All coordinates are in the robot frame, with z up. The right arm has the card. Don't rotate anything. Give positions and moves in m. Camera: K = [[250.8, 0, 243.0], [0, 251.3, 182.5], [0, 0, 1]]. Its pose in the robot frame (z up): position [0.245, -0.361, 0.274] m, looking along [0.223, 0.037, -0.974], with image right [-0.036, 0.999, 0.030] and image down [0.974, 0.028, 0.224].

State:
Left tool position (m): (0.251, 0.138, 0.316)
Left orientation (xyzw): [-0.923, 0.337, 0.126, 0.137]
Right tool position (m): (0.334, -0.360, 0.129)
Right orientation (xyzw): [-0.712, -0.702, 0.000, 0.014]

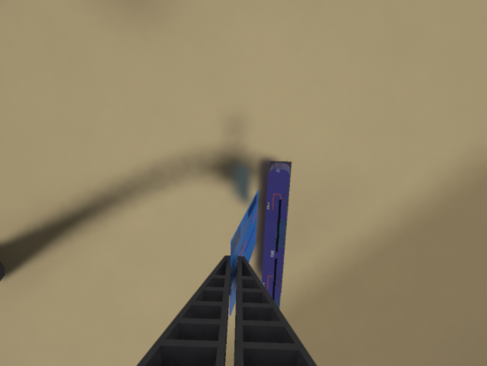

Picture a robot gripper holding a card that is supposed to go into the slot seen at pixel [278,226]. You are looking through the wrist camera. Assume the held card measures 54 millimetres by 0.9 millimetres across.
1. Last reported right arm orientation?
[-0.712, -0.702, 0.000, 0.014]
